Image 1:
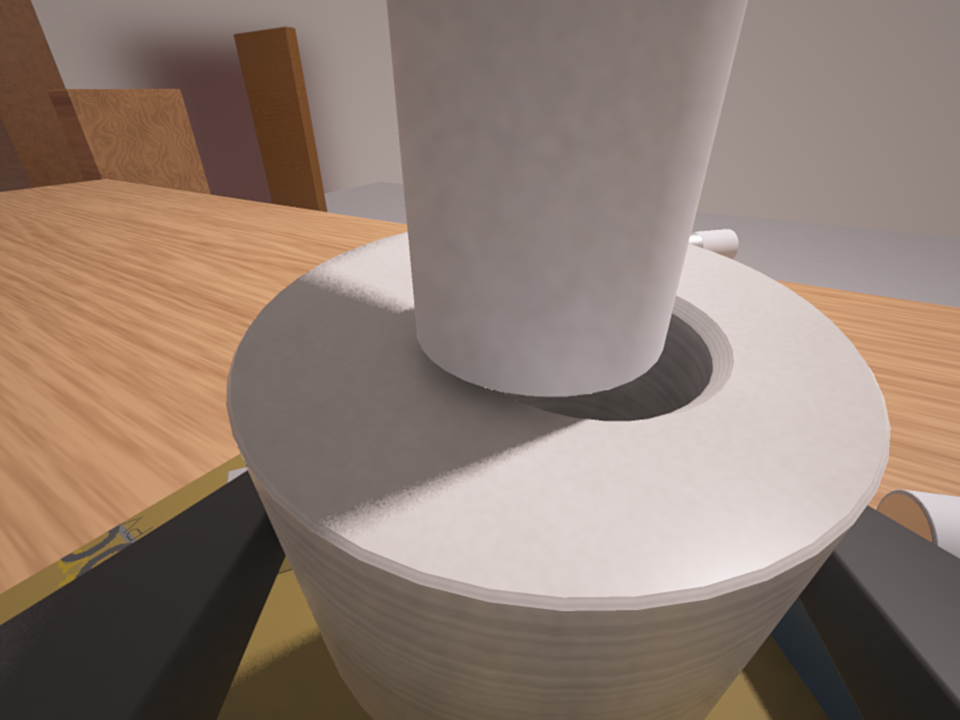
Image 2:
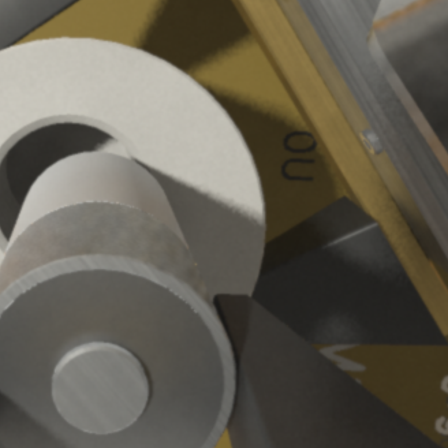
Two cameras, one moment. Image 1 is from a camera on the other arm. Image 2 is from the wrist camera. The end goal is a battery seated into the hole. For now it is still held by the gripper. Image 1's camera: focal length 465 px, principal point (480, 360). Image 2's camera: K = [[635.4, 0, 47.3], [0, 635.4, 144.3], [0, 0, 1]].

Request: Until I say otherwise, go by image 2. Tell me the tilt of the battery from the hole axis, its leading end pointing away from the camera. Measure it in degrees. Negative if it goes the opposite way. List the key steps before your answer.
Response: If it were straight, the battery would be seen about 16° from end-on
It's seen about 18° from end-on
Its back end leans 18 - 16 = 2° further from the camera, so its leading end points nearer to the camera
So: -2
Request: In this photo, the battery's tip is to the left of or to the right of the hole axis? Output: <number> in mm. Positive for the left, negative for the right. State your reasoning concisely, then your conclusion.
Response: Leading end at (96, 224), hole at (68, 200)
Gap along the axis ≈ 1.4 mm
Pushed straight in, it lands at (95, 222)
Its miss has a component of 24.9 px to the right
Scale that way ≈ 5.72 px/mm
Offset = 24.9 / 5.72 = 4.4 mm
So: -4.4
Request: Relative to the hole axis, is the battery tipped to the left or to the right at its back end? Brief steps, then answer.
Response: Leading end at (96, 224)
50 mm back along its center line: (99, 384)
If it were straight, that would be at (122, 372)
The difference has a component of 24.0 px to the left
At about 10.47 px/mm, that's 24.0 / 10.47 = 2.3 mm
Its back end leans asin(2.3 / 50) = 3° that way, so its leading end points to the right
So: left
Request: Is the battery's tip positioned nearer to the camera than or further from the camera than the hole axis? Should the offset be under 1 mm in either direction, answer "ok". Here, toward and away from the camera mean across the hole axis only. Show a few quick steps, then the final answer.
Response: Image 2: leading end at (96, 224), hole at (68, 200)
Image 1: leading end at (536, 326), hole at (588, 329)
Let g be the gap along the axis, d the offset away from image 2's camera, and s the offset to the right in image 2
s ≈ 4.3 mm
In image 2 it looks 4.4 mm out along the axis: 0.24 g + 0.97 d - 0.08 s = 4.4
In image 1 it looks -0.4 mm out along the axis: 0.85 g + 0.13 d - 0.5 s = -0.4
Solving: g = 1.4 mm, d = 4.6 mm
So: further
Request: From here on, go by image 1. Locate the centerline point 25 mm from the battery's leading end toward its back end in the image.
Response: (556, 50)
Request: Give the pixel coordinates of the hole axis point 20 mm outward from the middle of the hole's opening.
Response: (617, 136)
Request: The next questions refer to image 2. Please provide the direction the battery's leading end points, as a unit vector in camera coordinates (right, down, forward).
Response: [0.07, -0.18, 0.98]
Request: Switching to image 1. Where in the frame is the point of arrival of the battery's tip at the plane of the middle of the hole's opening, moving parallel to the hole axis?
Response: (536, 337)
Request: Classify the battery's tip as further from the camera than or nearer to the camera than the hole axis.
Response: nearer
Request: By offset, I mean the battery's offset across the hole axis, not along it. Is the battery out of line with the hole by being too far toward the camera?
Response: Yes
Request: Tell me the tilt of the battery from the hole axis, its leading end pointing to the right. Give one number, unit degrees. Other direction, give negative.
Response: 0
